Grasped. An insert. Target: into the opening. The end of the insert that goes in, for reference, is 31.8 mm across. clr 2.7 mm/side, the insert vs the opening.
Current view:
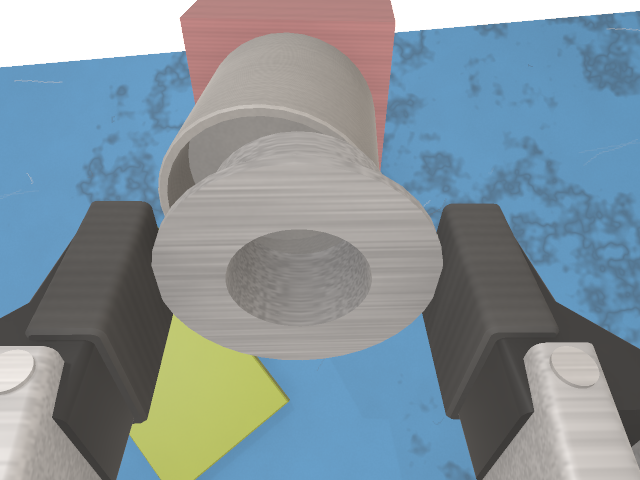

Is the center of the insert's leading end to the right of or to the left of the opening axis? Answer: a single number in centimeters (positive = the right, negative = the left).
0.5

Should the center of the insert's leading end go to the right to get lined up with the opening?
No

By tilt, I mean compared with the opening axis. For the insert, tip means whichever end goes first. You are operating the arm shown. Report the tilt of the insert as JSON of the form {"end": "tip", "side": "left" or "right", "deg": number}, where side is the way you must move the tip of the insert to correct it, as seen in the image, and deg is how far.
{"end": "tip", "side": "right", "deg": 5}

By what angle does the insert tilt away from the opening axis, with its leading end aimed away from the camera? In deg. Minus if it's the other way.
-2

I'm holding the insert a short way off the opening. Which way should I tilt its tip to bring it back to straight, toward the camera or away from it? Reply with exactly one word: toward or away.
away

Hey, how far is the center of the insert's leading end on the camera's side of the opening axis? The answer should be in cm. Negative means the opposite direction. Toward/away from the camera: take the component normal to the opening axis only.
0.3

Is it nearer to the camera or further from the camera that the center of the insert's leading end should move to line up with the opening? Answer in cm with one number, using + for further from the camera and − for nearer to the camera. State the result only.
0.3
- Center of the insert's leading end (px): (299, 210)
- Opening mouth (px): (269, 211)
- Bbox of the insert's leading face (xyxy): [208, 132, 389, 270]
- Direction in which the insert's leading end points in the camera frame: [-0.03, -0.69, 0.72]
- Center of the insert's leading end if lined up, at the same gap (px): (268, 217)
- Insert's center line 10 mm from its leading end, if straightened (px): (293, 248)
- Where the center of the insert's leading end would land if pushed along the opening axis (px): (300, 204)
